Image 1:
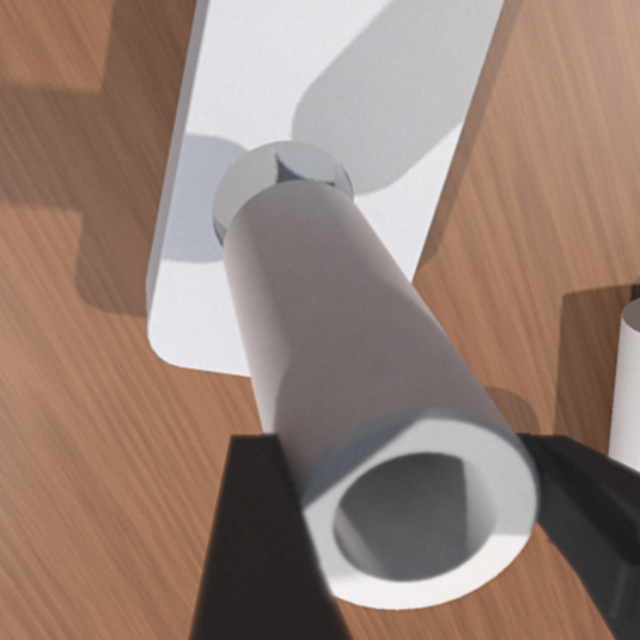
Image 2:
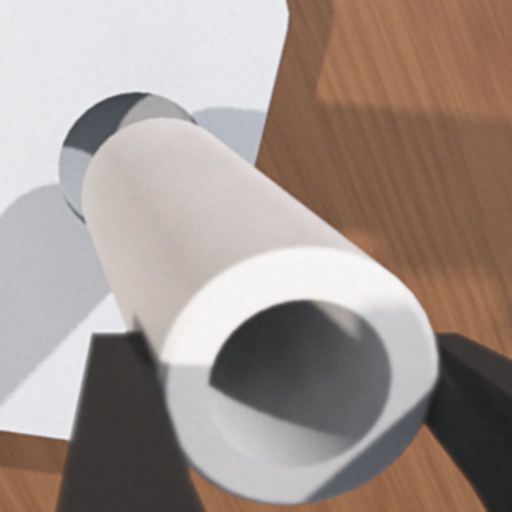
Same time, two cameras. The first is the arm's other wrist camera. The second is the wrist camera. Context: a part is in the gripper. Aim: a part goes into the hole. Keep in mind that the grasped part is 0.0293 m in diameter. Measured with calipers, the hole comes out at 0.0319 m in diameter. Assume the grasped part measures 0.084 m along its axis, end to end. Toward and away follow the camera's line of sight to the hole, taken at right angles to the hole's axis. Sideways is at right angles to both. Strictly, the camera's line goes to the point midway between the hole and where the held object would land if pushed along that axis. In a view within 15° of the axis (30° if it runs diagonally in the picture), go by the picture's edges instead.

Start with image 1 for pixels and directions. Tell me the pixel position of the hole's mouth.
(283, 210)
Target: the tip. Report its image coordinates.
(295, 250)
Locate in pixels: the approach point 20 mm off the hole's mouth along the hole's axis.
(297, 242)
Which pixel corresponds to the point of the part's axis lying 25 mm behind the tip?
(319, 303)
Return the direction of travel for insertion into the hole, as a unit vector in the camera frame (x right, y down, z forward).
[0.00, -0.45, 0.89]
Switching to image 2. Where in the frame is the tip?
(159, 195)
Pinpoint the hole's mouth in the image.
(133, 167)
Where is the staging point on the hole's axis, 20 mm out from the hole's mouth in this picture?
(149, 189)
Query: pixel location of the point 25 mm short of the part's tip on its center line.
(186, 231)
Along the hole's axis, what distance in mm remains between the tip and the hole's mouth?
25 mm
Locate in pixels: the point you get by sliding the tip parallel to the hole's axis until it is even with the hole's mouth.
(139, 167)
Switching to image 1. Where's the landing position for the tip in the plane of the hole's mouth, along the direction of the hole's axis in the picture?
(277, 210)
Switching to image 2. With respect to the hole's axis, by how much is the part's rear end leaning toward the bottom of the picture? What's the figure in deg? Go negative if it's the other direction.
0
